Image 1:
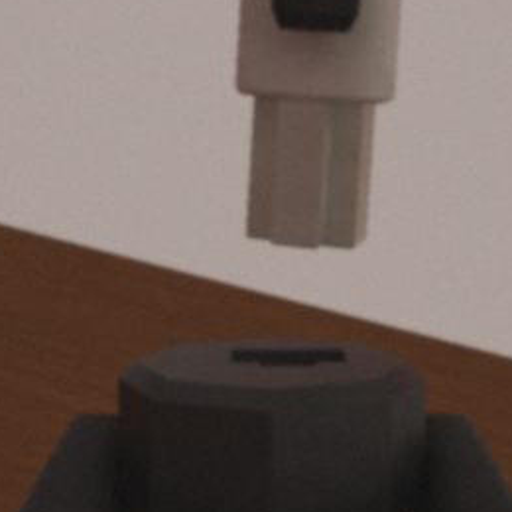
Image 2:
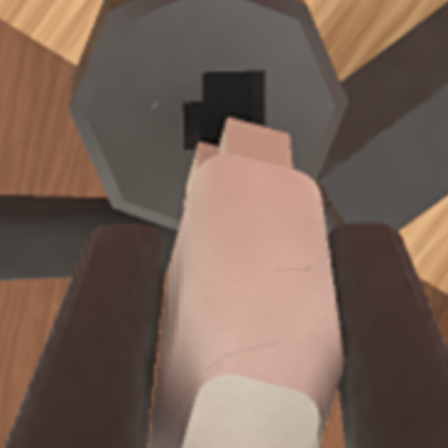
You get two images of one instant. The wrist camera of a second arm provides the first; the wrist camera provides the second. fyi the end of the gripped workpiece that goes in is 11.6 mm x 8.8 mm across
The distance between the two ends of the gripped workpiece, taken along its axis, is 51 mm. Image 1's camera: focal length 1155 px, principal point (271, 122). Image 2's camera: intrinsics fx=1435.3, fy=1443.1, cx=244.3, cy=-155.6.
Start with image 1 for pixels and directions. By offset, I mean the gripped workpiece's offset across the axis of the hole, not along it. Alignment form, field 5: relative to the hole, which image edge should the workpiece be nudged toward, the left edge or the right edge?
Left edge

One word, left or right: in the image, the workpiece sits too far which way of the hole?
right

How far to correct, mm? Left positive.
2.0 mm

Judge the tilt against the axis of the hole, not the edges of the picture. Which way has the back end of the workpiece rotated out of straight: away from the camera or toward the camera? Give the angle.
Toward the camera, 5°

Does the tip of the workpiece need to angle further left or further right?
Further right

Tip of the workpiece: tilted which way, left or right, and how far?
4° to the left

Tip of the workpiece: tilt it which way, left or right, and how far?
4° to the right
